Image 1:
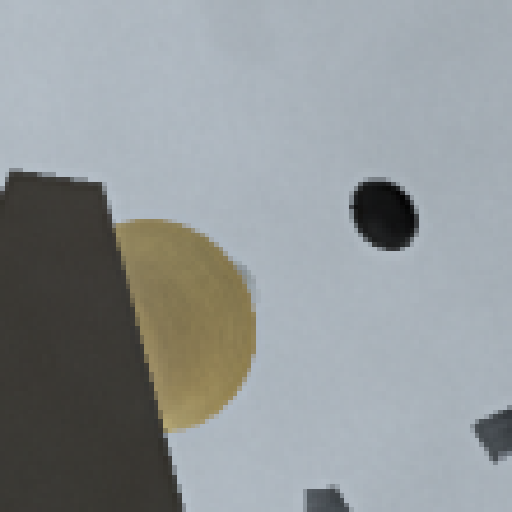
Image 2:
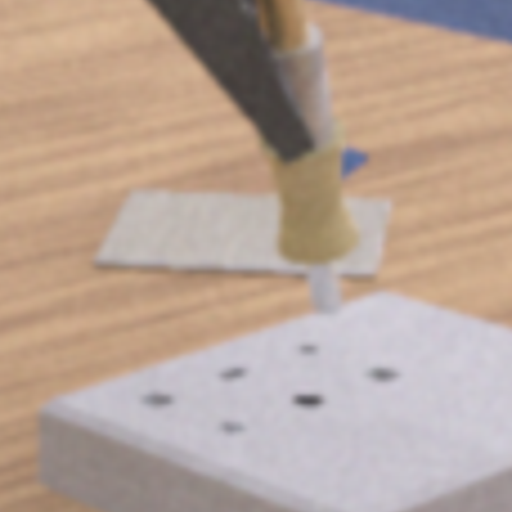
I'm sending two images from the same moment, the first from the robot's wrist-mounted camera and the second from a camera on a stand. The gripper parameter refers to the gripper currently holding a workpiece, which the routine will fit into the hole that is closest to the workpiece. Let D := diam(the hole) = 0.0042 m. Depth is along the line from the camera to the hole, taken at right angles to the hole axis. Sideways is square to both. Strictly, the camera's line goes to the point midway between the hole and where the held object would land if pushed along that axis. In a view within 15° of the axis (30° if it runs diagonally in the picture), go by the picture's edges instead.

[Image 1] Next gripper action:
Swing the workpiece's back end 4 degrees down in the image and 19 degrees away from the camera, pivoting on its tip. Move the workpiece 2 mm down in the image and 1 mm towards the camera. Then push it straight in.
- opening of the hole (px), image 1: (384, 214)
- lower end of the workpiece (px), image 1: (224, 292)
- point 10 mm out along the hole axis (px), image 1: (292, 281)
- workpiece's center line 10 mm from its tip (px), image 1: (159, 323)
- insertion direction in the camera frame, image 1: [0.59, -0.41, 0.70]
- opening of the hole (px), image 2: (308, 400)
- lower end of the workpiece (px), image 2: (327, 306)
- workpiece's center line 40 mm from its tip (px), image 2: (289, 53)
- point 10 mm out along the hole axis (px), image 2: (310, 331)
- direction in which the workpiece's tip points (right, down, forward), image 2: [0.24, 0.77, 0.59]
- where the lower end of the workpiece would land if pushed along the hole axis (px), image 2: (324, 400)
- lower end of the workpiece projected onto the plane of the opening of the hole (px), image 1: (351, 202)
